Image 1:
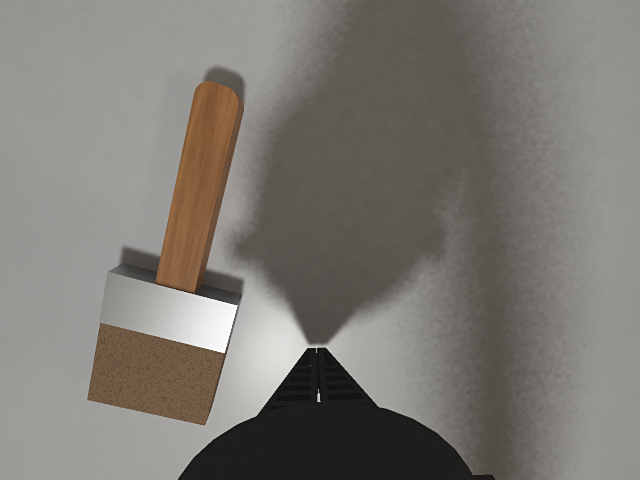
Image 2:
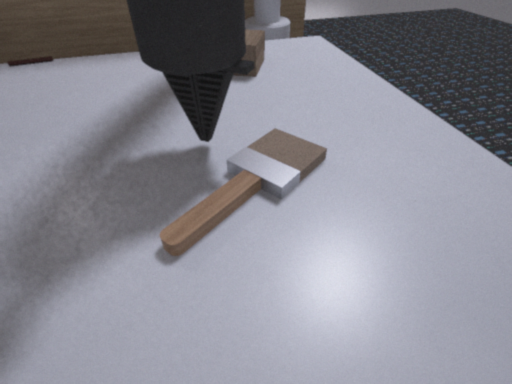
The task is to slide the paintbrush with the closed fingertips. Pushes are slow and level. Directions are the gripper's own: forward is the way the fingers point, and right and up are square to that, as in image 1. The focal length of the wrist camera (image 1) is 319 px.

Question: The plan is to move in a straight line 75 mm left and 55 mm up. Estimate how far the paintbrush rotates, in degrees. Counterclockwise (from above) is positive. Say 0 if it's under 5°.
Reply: 36

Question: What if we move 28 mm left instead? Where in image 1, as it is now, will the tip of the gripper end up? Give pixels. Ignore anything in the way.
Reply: (262, 355)

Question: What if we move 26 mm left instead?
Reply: (265, 355)
